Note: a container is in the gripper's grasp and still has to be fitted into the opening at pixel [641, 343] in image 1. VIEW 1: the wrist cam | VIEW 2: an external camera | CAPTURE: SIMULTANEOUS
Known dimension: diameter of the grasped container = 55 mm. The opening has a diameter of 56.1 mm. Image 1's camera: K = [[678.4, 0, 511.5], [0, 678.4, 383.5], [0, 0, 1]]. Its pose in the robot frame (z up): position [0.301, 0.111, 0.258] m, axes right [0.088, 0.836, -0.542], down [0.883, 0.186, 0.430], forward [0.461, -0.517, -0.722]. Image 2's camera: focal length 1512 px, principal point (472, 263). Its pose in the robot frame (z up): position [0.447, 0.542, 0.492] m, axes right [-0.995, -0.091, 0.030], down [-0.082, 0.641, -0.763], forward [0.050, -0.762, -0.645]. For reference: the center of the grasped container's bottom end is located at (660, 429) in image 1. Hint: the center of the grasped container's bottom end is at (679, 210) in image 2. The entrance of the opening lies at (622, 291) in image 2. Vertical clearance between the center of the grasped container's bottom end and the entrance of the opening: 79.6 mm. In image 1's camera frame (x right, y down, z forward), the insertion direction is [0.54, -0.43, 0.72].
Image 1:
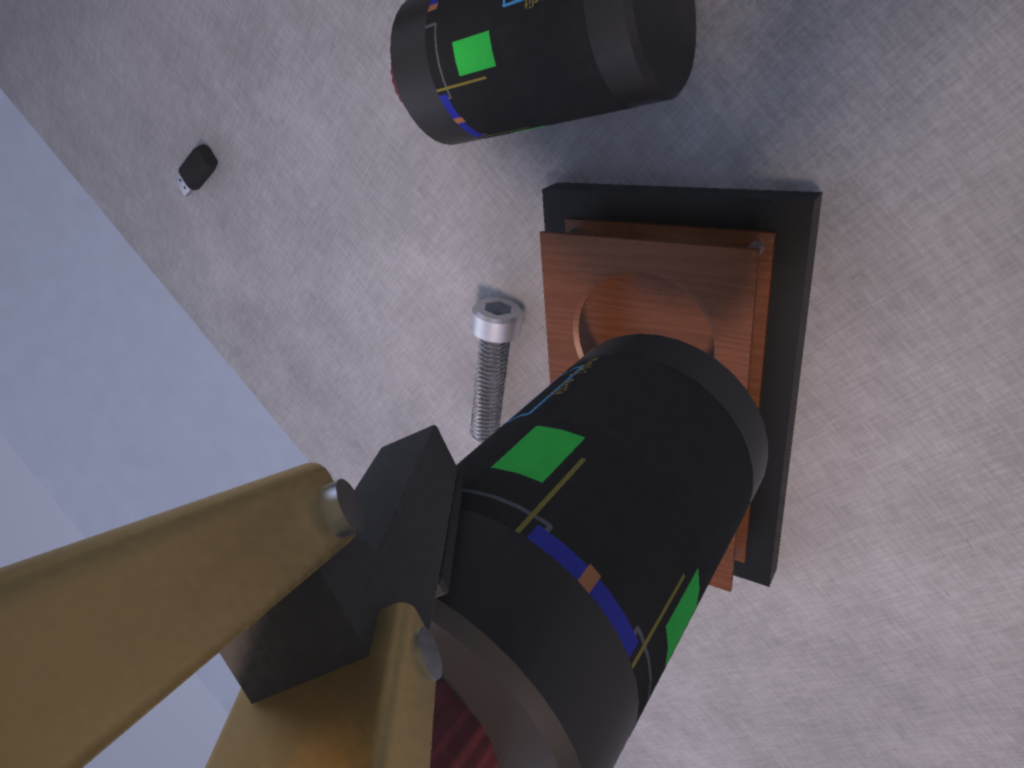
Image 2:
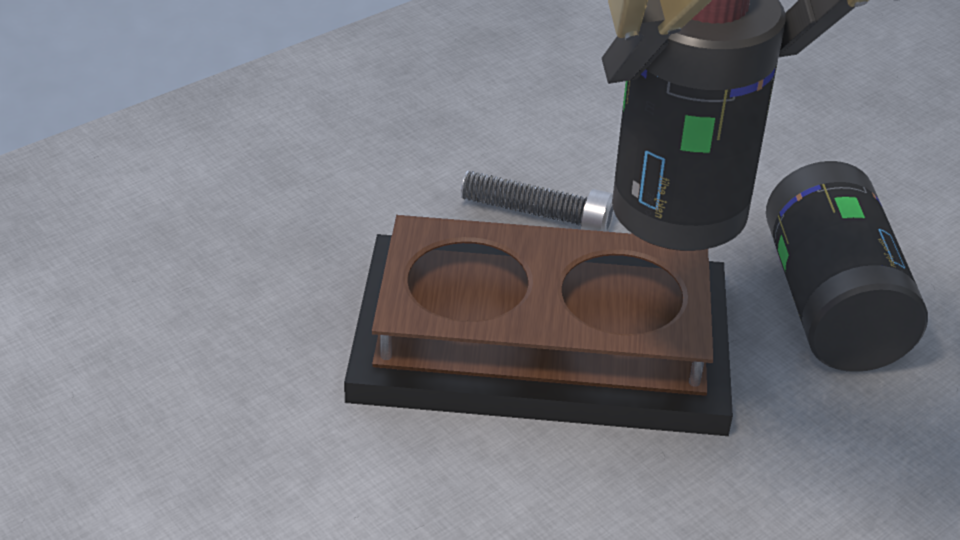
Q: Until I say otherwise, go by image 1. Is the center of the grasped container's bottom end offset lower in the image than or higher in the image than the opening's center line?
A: higher

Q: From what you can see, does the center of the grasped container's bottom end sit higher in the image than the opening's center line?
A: yes
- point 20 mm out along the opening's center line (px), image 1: (619, 364)
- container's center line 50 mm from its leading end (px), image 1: (567, 545)
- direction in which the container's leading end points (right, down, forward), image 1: [0.54, -0.43, 0.72]
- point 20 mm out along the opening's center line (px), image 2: (626, 257)
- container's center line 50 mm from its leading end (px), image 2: (694, 108)
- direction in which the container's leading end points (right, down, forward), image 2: [-0.03, 0.76, 0.65]
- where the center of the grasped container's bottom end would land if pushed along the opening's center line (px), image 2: (657, 353)
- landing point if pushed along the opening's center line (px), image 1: (749, 318)
